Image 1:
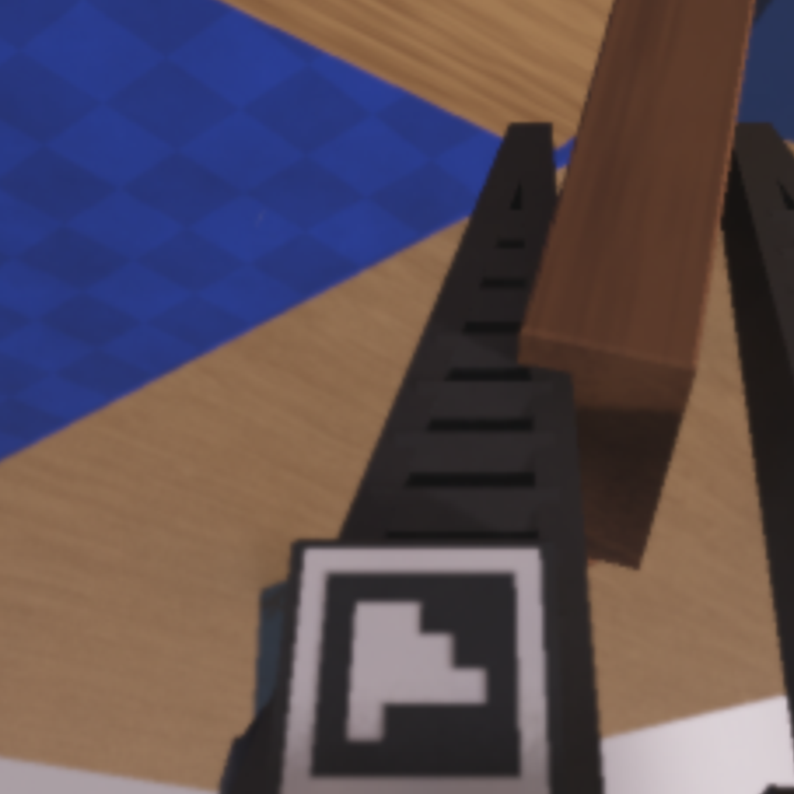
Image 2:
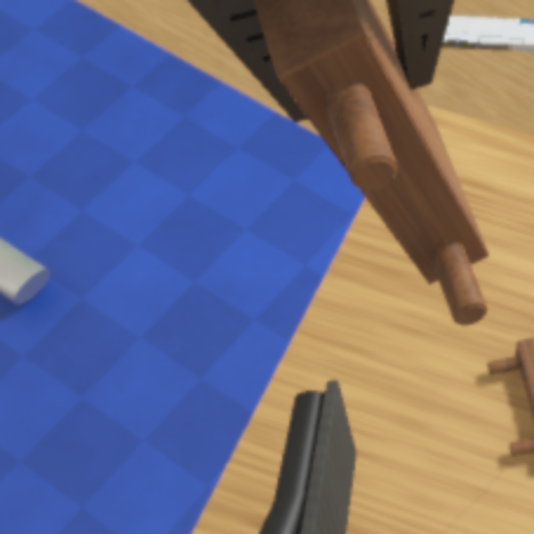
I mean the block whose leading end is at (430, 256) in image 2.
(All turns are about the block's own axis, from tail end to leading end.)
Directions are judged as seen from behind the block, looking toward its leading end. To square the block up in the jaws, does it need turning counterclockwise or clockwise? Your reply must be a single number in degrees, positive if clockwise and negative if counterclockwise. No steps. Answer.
-15

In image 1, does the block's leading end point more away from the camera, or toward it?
away
